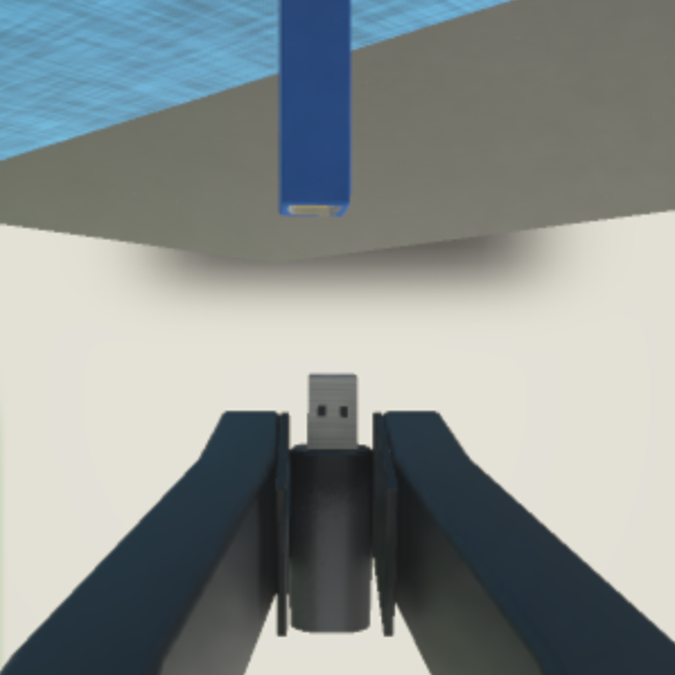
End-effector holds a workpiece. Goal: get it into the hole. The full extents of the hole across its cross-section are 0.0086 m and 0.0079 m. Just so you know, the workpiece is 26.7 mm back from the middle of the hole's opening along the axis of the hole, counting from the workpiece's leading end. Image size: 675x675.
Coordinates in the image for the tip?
(332, 374)
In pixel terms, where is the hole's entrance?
(313, 210)
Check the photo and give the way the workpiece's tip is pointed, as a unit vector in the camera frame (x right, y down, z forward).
[0.01, -1.00, -0.08]
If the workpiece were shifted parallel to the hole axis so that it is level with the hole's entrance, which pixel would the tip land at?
(332, 210)
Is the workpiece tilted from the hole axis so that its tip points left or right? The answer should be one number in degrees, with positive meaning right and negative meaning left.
0.5
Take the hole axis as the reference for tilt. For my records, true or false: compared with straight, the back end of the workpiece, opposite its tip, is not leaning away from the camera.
False
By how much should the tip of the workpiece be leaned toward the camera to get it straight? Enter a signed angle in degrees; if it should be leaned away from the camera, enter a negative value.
-4.8°
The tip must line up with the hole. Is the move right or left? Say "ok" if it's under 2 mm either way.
left
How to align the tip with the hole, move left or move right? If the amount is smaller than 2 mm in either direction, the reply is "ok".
left
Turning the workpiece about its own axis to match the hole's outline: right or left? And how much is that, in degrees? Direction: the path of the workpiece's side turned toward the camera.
3.9° right
